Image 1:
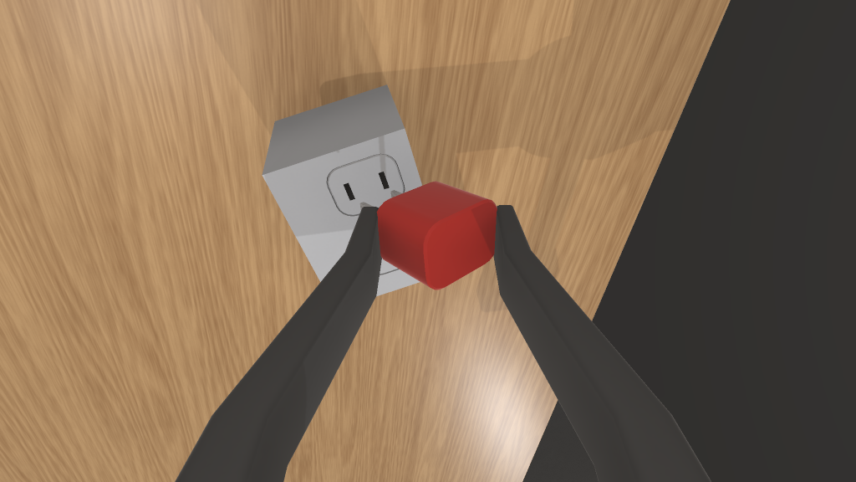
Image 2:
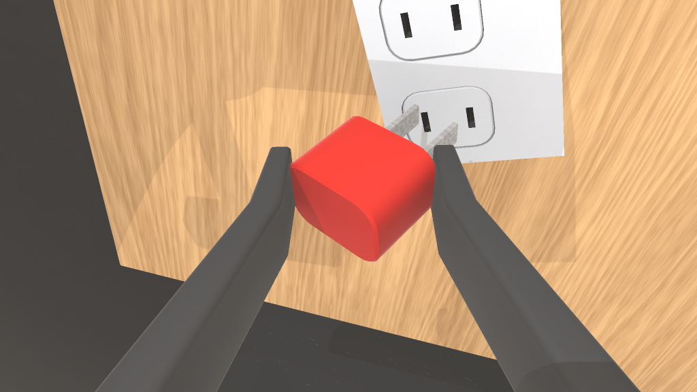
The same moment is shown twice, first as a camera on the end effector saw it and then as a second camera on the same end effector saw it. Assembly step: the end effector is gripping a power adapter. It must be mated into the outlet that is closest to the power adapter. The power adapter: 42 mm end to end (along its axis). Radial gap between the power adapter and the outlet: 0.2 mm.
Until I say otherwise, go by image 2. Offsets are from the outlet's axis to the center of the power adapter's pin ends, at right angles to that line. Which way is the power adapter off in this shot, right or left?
It's off to the left.
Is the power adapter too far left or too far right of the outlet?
left
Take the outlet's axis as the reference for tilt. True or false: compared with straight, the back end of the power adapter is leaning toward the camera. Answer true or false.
false
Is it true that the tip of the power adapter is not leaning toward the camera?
No
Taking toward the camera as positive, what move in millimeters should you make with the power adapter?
-3.5 mm
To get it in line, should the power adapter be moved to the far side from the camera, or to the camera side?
To the far side from the camera, 3.5 mm.
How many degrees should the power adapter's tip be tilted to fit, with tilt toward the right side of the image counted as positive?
-30°
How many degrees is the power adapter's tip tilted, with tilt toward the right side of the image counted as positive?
30°
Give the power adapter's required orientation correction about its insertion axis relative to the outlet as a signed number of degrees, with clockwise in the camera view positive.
-13°
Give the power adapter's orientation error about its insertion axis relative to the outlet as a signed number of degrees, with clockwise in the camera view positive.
13°
